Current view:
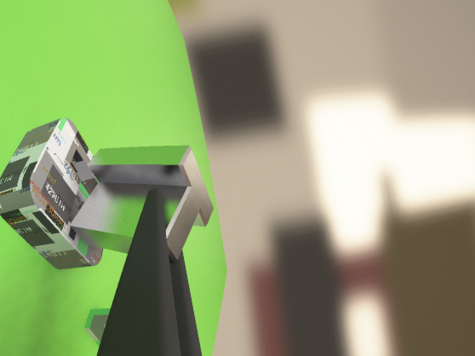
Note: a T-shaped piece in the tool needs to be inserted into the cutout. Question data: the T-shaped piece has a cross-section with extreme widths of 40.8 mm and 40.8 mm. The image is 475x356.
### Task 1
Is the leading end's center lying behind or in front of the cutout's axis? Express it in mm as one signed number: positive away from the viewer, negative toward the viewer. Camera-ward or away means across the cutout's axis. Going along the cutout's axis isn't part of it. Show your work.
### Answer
Leading end at [97, 203], cutout at [85, 200]
Gap along the axis ≈ 9.3 mm
Pushed straight in, it lands at [82, 207]
Its miss has a component of 4.7 px toward the viewer
Scale that way ≈ 0.89 px/mm
Offset = 4.7 / 0.89 = 5.3 mm
Answer: -5.3

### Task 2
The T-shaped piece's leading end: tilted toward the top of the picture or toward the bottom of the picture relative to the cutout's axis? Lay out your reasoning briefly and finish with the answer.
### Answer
Leading end at [97, 203]
50 mm back along its center line: [180, 212]
If it were straight, that would be at [189, 185]
The difference has a component of 23.0 px toward the bottom of the picture
At about 2.2 px/mm, that's 23.0 / 2.2 = 10.5 mm
Its tail end leans asin(10.5 / 50) = 12° that way, so its leading end points toward the top of the picture
Answer: up

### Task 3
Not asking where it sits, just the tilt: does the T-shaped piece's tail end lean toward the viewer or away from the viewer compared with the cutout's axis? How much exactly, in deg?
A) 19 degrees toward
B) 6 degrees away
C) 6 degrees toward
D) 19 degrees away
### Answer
A
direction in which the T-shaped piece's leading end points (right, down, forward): [-0.87, -0.11, 0.47]
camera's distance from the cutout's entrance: 16.7 cm
